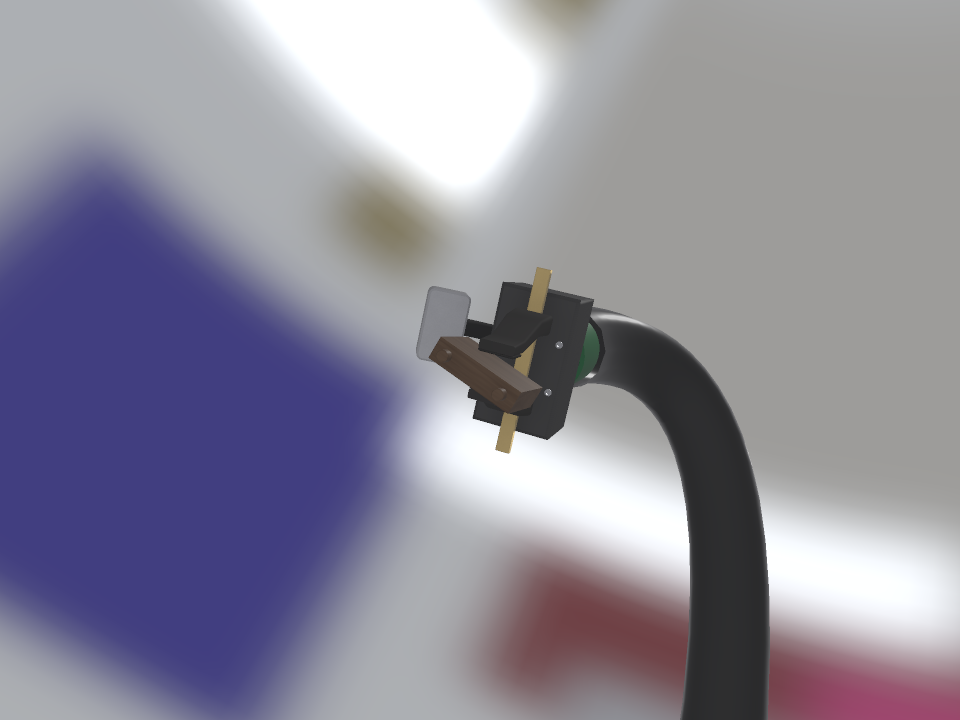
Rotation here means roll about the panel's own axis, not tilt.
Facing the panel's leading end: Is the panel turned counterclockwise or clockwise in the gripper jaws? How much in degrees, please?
clockwise, 19°
